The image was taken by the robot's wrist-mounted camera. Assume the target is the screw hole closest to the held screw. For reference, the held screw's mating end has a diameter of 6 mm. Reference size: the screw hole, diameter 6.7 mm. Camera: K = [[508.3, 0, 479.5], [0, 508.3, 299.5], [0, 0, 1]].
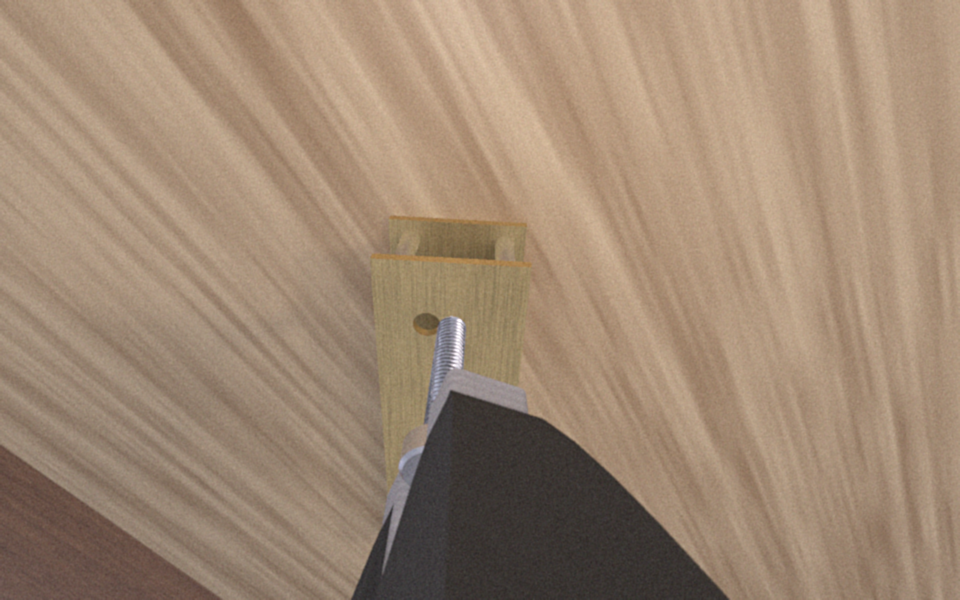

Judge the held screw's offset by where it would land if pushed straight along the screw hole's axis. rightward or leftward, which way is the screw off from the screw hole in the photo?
rightward
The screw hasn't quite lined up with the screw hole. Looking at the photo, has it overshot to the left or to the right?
It has overshot to the right.
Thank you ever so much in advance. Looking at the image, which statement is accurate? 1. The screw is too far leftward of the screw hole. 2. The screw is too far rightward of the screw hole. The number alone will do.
2
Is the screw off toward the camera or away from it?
toward
